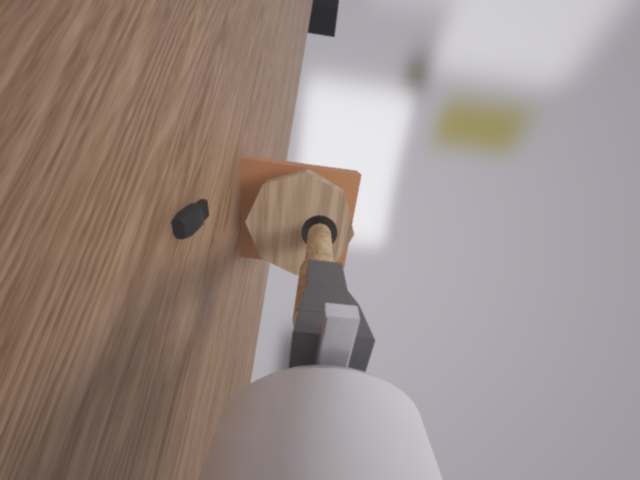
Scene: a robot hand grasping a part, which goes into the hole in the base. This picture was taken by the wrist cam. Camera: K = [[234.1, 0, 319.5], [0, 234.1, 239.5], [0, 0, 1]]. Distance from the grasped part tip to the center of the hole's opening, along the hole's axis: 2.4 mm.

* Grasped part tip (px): (319, 234)
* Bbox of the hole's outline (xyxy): [308, 222, 330, 243]
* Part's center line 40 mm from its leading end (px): (319, 254)
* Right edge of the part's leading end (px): (330, 234)
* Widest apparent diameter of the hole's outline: 23 px
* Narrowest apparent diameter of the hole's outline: 21 px
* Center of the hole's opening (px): (319, 233)
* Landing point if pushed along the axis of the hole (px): (319, 233)
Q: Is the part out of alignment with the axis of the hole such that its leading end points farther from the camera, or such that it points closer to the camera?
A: Closer
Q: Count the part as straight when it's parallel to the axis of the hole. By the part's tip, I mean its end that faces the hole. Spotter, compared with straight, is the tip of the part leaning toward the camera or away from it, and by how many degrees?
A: Toward the camera, 2°
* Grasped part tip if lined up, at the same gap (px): (319, 234)
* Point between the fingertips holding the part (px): (319, 294)
